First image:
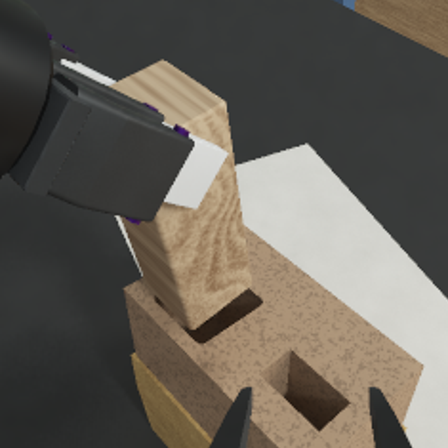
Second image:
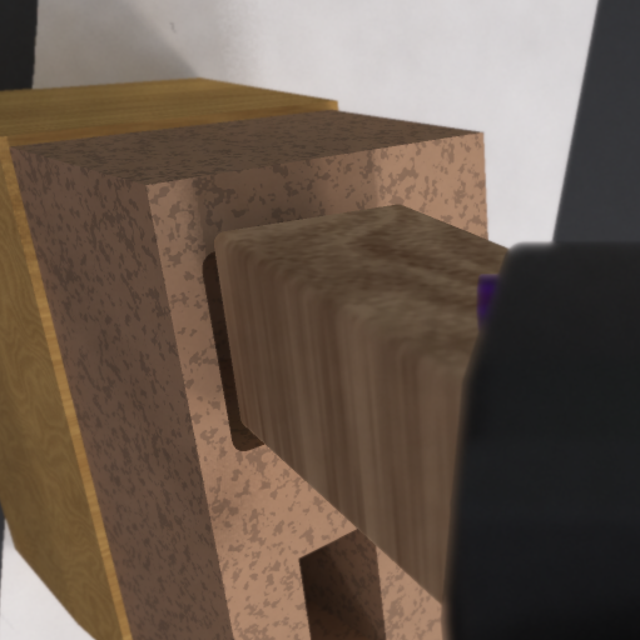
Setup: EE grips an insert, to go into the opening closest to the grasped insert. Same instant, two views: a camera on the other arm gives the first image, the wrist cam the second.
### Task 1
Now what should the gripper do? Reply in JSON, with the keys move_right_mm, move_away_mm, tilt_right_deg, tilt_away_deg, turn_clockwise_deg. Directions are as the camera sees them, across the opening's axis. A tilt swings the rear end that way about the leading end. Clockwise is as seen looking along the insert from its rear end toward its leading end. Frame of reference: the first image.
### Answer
{"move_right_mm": 3.8, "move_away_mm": -4.1, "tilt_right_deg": 7, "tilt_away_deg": 7, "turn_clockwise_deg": 0}
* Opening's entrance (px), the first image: (208, 299)
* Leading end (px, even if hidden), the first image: (199, 284)
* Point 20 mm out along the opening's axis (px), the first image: (207, 270)
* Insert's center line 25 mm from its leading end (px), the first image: (191, 252)
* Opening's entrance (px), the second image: (310, 331)
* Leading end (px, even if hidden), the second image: (323, 312)
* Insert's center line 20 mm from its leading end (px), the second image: (376, 345)
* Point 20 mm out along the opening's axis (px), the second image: (375, 356)
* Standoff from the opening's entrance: 6.4 mm
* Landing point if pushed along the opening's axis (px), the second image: (303, 305)
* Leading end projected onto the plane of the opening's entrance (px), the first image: (200, 293)
